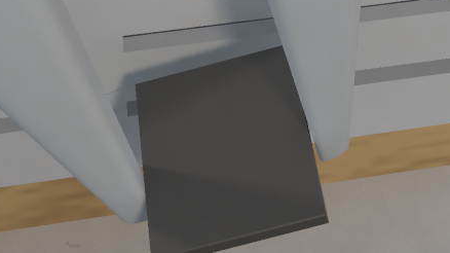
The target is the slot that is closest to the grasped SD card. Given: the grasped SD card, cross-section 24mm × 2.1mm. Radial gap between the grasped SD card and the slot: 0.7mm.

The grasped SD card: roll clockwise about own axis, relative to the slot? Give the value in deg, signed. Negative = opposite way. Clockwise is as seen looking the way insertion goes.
-15
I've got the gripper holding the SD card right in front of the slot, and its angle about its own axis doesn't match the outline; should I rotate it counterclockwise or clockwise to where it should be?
Rotate it 15° clockwise.
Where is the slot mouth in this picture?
[205, 33]
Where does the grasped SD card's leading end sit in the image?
[213, 67]
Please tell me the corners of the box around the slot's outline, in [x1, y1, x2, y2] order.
[122, 15, 286, 52]
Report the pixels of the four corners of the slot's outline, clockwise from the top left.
[122, 36], [286, 15], [285, 31], [123, 52]
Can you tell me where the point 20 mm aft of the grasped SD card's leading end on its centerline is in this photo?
[229, 171]
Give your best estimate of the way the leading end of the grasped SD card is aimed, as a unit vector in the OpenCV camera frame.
[-0.14, -0.67, 0.73]
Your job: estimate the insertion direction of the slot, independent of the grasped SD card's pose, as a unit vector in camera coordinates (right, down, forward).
[-0.21, -0.66, 0.72]
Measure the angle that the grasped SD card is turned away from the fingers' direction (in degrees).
93
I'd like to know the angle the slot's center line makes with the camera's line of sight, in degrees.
45
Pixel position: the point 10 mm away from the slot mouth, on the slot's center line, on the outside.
[217, 80]
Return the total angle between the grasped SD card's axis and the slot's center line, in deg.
4
